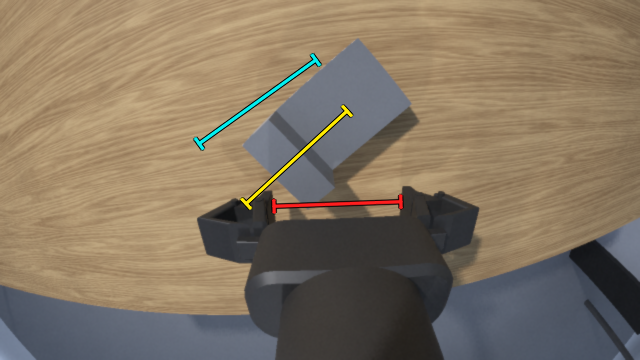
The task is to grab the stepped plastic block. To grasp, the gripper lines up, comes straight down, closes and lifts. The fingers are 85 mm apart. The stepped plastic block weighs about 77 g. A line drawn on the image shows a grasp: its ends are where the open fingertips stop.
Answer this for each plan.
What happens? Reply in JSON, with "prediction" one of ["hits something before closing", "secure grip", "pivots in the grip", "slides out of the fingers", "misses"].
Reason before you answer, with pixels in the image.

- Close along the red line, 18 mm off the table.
Open fingertips: [274, 206] and [400, 201]
Way in: clear.
The fingers overlap it by 23 mm from their tips.
They meet a corner or a slope.
That's too steep for friction to hold.
Answer: {"prediction": "slides out of the fingers"}
